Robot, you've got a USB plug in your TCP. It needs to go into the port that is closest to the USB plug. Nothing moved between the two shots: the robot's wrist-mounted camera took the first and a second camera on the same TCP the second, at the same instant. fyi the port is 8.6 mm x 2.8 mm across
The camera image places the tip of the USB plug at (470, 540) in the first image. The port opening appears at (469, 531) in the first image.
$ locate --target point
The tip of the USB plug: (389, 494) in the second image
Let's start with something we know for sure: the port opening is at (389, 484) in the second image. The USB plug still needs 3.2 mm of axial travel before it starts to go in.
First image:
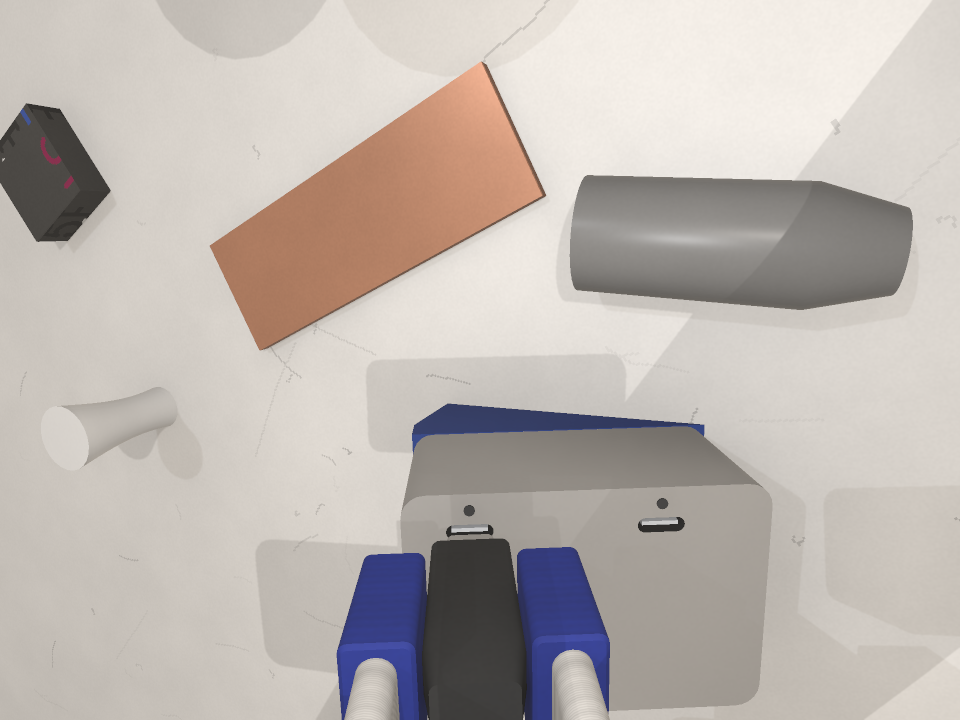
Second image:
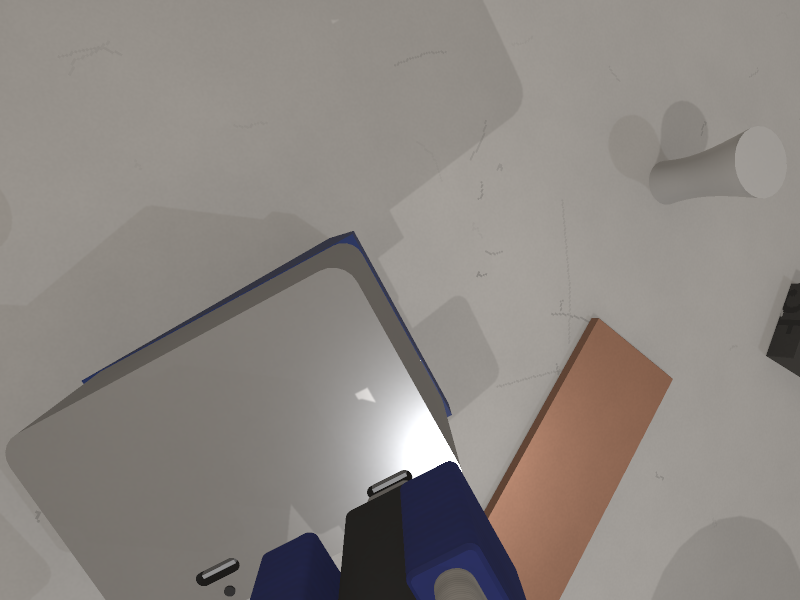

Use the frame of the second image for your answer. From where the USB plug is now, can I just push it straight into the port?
Yes. It's lined up and straight, so push it straight in.

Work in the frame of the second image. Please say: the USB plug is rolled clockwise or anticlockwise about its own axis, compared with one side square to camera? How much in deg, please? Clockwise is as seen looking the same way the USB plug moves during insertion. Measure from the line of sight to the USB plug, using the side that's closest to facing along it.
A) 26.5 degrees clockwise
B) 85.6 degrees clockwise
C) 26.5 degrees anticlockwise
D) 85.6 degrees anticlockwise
C

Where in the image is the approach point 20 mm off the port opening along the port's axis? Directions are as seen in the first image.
(471, 594)

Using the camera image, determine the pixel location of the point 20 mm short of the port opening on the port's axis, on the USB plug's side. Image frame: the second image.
(391, 550)

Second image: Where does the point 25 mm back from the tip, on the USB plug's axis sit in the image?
(392, 586)

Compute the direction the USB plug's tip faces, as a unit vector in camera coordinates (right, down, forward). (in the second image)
[-0.03, -0.21, 0.98]

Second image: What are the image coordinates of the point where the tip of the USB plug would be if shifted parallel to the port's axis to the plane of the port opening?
(389, 484)

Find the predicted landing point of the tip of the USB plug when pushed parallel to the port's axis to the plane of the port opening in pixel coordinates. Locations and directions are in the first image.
(470, 531)
